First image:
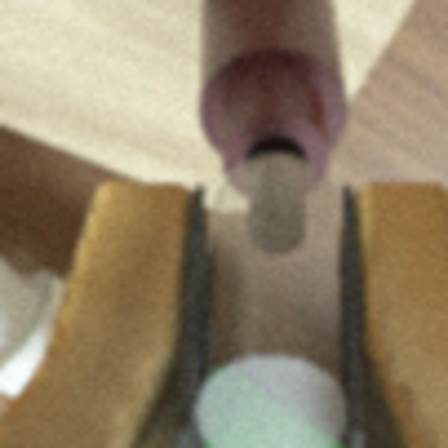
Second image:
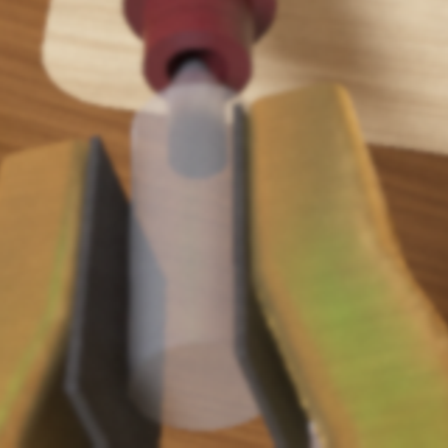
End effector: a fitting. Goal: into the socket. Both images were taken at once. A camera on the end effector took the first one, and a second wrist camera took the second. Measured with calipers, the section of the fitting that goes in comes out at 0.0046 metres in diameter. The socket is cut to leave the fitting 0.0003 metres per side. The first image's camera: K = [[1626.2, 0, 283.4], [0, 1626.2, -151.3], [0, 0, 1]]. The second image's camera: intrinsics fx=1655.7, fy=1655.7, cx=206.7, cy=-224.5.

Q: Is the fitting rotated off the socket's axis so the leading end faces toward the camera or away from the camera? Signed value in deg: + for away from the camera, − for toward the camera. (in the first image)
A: 0
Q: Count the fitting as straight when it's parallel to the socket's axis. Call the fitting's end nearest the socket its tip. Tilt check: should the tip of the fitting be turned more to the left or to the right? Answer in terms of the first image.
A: left
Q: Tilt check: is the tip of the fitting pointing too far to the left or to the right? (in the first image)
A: right
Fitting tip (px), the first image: (277, 162)
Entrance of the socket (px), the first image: (275, 160)
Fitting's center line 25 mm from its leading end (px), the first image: (272, 379)
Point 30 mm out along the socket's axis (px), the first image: (288, 431)
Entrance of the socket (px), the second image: (197, 69)
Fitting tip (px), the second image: (195, 71)
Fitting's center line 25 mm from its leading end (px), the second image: (202, 344)
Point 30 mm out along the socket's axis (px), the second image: (188, 412)
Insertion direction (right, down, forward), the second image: [0.02, -0.61, 0.80]
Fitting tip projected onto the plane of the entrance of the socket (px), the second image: (195, 69)
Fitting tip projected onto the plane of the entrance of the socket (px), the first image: (277, 161)
